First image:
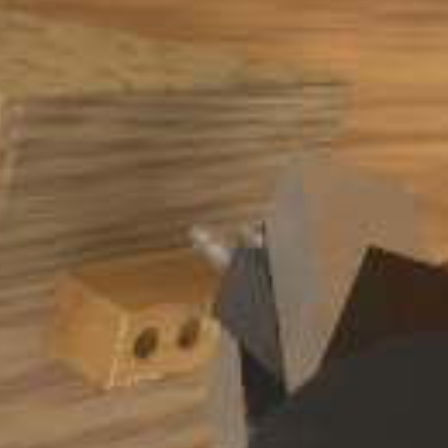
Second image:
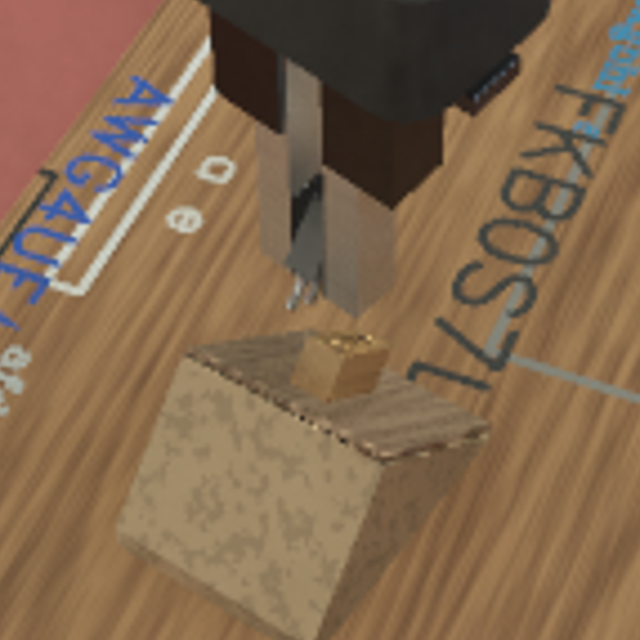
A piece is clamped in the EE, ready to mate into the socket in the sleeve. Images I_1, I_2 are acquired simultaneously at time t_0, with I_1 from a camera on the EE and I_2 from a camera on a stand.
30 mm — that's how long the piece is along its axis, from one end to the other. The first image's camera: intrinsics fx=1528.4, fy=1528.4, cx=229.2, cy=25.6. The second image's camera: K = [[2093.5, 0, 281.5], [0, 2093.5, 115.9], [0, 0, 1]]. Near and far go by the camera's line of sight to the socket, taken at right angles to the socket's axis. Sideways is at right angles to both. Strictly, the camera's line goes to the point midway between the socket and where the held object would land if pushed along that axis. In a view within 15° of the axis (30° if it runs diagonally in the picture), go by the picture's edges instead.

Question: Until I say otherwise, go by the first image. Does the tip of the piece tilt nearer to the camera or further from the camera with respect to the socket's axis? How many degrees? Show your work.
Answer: Tip at (247, 233)
10 mm back along its center line: (295, 275)
If it were straight, that would be at (306, 266)
The difference has a component of 3.8 px nearer to the camera
At about 4.48 px/mm, that's 3.8 / 4.48 = 0.8 mm
Its tail end leans asin(0.8 / 10) = 5° that way, so its tip points further from the camera
Answer: 5° further
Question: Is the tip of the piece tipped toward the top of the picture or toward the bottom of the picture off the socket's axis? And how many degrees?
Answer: 10° up
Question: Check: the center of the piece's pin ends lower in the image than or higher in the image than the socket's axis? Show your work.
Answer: Tip at (247, 233), socket at (192, 334)
Gap along the axis ≈ 3.0 mm
Pushed straight in, it lands at (230, 224)
Its miss has a component of 114.2 px toward the top of the picture
Scale that way ≈ 7.9 px/mm
Offset = 114.2 / 7.9 = 14.5 mm
Answer: higher
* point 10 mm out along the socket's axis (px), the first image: (248, 369)
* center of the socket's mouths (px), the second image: (351, 340)
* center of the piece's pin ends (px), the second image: (309, 302)
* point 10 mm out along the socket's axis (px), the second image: (366, 303)
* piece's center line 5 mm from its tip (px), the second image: (317, 285)
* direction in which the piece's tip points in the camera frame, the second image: [-0.37, 0.87, 0.34]
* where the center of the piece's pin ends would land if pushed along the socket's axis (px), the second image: (304, 313)
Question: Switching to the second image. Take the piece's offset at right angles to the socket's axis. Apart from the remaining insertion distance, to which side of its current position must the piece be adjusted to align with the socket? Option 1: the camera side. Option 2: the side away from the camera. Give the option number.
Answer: 1
